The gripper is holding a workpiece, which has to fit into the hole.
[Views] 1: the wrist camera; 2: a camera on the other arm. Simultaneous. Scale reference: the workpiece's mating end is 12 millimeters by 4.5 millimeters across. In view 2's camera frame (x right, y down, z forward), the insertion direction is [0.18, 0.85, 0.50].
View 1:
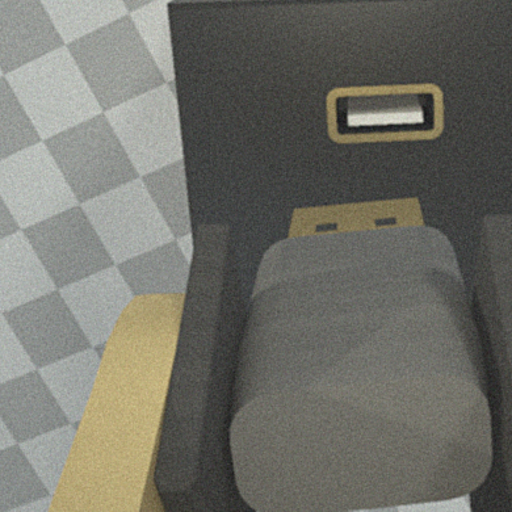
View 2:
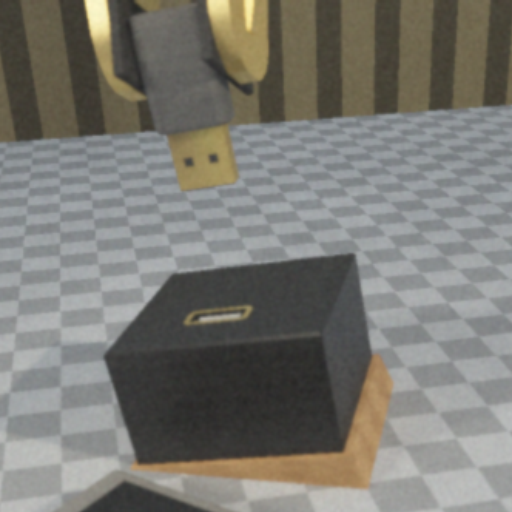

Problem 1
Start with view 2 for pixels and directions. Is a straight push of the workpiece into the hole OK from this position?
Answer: No. Twist the workpiece 3° clockwise, as seen from its back end. Shift the workpiece 4.9 mm left and 1.9 mm toward the camera. Then guide it straight in.
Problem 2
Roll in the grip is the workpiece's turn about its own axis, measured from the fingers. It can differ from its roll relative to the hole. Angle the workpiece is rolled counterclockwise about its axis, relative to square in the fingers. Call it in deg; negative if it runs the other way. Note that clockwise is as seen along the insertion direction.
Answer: 4
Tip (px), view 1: (357, 224)
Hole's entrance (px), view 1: (385, 113)
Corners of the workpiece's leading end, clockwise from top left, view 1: (293, 208), (418, 196), (421, 239), (298, 251)
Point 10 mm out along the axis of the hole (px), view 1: (389, 135)
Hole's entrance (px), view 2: (218, 315)
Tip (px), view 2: (210, 184)
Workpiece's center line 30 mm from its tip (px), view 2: (173, 30)
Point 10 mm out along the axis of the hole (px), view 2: (207, 272)
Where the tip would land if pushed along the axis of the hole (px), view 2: (239, 307)
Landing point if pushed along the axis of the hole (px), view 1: (355, 141)
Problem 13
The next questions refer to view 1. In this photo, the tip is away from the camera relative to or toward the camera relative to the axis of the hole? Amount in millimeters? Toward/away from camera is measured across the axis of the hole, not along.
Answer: Away, 3.3 mm
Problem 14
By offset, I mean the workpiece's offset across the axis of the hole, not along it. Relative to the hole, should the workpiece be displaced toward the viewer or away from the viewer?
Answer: Toward the viewer
